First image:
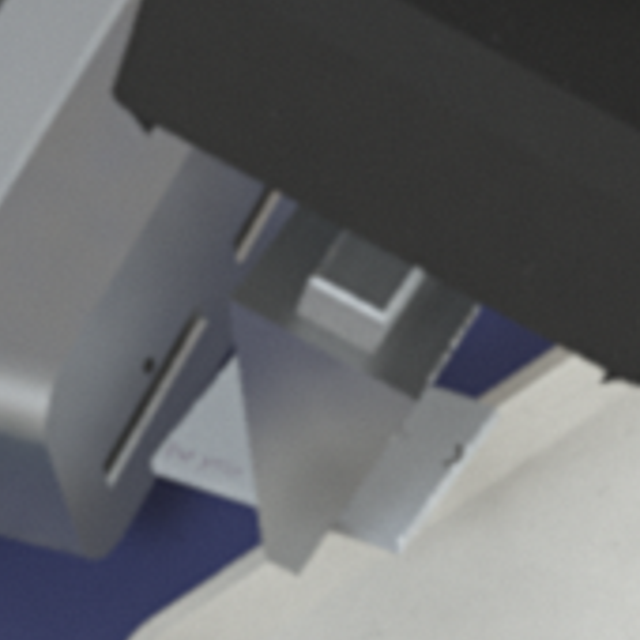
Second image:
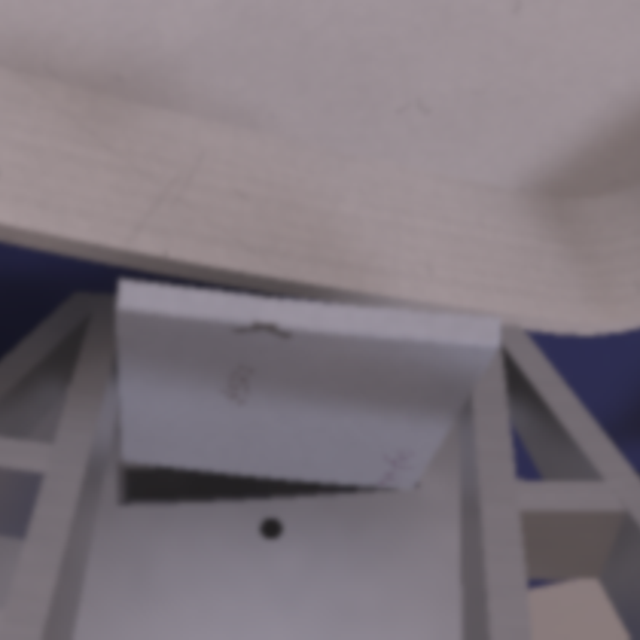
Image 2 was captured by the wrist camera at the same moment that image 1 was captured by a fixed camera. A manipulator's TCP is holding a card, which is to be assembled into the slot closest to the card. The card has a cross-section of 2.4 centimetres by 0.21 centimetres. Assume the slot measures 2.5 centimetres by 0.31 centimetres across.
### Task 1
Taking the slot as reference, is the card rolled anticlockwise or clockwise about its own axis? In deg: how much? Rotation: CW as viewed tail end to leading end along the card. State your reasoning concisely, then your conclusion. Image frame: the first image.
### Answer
Across its leading end, its midline runs from (151, 465) to (256, 335)
Matched to the slot, that would run from (153, 475) to (254, 324)
So it's rolled about 9° clockwise
So: 9° clockwise

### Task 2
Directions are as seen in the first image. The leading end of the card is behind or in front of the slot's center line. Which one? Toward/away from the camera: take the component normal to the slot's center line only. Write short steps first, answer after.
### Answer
The first image: leading end at (204, 399), slot at (155, 391)
The second image: leading end at (269, 466), slot at (267, 476)
Let g be the gap along the axis, d the offset away from the first image's camera, and s the offset downward in the first image
s ≈ -0.5 mm
In the first image it looks 5.6 mm out along the axis: 0.91 g + 0.41 d = 5.6
In the second image it looks 0.1 mm across the axis (right is positive): -0.65 d + 0.76 s = 0.1
Solving: g = 6.5 mm, d = -0.7 mm
So: In front

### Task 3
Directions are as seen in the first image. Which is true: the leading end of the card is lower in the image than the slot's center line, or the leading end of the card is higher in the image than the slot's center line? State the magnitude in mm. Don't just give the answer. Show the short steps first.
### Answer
Leading end at (204, 399), slot at (155, 391)
Gap along the axis ≈ 6.5 mm
Pushed straight in, it lands at (154, 386)
Its miss has a component of 4.5 px toward the top of the picture
Scale that way ≈ 8.58 px/mm
Offset = 4.5 / 8.58 = 0.5 mm
So: 0.5 mm higher

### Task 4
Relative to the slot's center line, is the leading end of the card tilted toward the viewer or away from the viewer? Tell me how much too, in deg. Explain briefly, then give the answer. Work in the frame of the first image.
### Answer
Leading end at (204, 399)
30 mm back along its center line: (434, 475)
If it were straight, that would be at (441, 458)
The difference has a component of 2.0 px toward the viewer
At about 3.09 px/mm, that's 2.0 / 3.09 = 0.6 mm
Its tail end leans asin(0.6 / 30) = 1° that way, so its leading end points away from the viewer
So: 1° away

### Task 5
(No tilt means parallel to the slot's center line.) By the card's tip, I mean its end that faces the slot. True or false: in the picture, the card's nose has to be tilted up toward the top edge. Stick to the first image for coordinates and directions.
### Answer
False

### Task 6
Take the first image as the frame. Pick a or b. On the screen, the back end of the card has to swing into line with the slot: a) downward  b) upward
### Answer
b
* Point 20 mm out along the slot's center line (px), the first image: (311, 430)
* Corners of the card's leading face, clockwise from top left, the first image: (255, 329), (257, 342), (152, 471), (150, 458)
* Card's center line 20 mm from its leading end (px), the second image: (292, 382)
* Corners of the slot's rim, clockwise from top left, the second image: (123, 466), (407, 449), (411, 481), (124, 499)
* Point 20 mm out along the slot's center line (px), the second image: (270, 406)
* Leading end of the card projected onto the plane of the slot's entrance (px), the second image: (268, 486)
